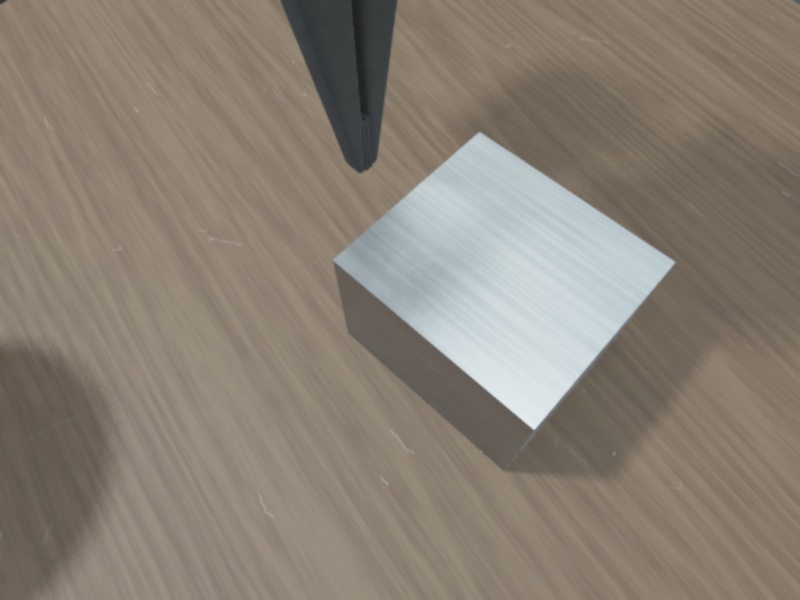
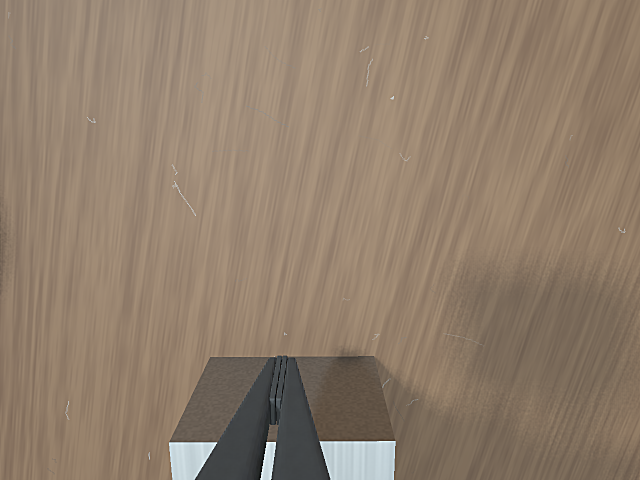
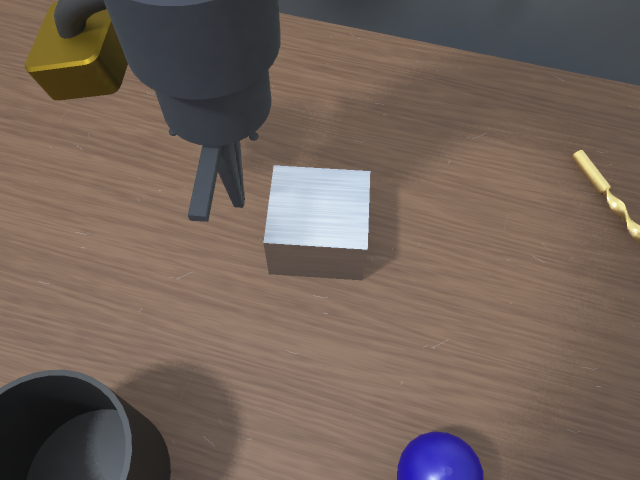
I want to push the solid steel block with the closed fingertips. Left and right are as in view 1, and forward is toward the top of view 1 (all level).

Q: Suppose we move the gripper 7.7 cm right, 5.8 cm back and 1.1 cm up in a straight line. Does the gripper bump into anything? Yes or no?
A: Yes
